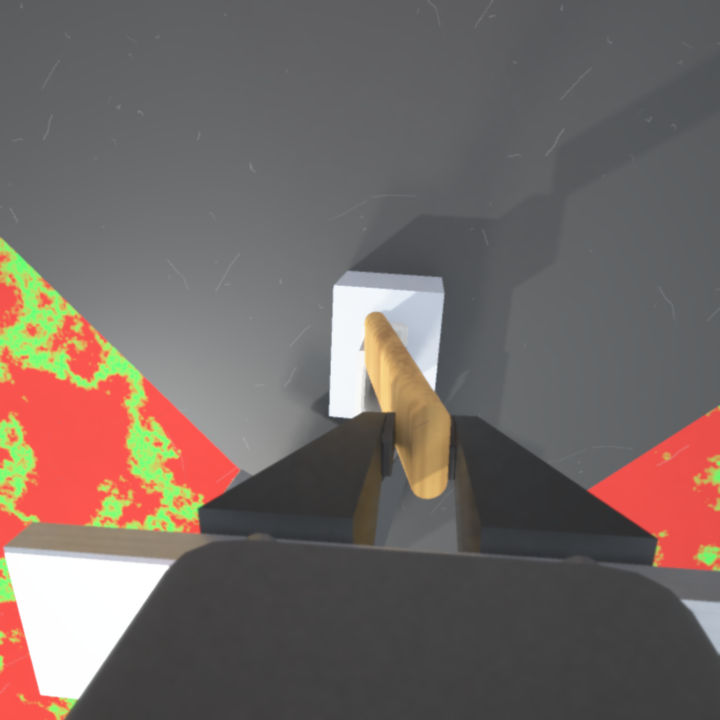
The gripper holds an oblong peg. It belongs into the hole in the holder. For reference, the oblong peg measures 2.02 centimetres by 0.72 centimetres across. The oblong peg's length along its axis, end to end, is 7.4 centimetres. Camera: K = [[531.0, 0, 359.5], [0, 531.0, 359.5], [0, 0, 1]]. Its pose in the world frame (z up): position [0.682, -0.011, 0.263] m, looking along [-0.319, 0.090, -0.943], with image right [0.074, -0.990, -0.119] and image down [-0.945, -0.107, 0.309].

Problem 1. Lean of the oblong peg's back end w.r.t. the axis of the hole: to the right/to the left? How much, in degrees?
13.2° right
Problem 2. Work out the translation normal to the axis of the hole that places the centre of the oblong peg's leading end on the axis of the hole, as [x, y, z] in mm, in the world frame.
[-18.3, -1.3, 0.0]
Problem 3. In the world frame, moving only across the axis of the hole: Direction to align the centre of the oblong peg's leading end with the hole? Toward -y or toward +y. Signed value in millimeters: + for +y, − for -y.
-1.3
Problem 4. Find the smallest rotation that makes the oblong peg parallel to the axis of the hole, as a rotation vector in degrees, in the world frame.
[-13, 0, 0]
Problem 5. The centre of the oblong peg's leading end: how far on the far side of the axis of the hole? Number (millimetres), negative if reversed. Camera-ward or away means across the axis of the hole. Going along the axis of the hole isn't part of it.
-17.8
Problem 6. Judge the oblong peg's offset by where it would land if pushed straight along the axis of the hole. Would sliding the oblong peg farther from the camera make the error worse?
No
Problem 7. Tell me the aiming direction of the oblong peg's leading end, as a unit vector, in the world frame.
[0.00, 0.23, -0.97]
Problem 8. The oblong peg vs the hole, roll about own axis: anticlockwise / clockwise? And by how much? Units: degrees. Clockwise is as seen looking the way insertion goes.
3.2° anticlockwise
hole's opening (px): (375, 389)
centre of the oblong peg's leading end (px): (375, 341)
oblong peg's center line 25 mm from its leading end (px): (388, 367)
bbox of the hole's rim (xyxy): [363, 360, 388, 417]
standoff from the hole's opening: 4.8 mm
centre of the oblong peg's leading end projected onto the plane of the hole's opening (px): (376, 337)
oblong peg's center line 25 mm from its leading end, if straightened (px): (367, 366)
